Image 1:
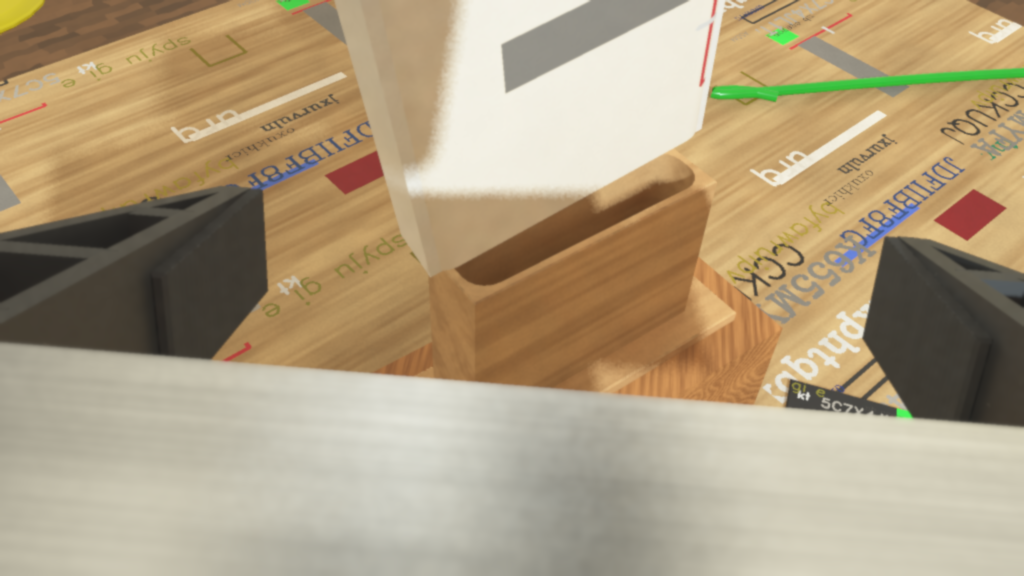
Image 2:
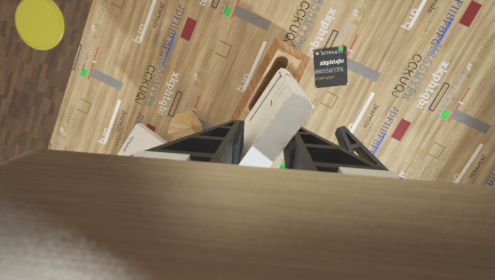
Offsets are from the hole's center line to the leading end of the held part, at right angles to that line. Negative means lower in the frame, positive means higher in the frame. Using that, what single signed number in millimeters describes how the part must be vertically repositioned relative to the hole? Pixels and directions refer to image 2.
+16 mm

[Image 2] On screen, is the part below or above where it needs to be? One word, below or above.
below

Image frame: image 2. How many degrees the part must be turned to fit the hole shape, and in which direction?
4° counterclockwise

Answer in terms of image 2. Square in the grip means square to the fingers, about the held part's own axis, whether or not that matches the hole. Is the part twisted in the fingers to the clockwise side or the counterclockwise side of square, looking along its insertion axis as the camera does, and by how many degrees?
the clockwise side, 30 degrees

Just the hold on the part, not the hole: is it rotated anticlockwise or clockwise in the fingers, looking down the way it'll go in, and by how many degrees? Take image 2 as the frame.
Clockwise, 30°

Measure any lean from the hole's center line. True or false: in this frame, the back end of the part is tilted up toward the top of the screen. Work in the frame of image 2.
False

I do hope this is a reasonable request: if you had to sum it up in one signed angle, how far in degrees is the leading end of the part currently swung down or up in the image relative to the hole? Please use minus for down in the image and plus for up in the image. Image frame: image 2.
+13°
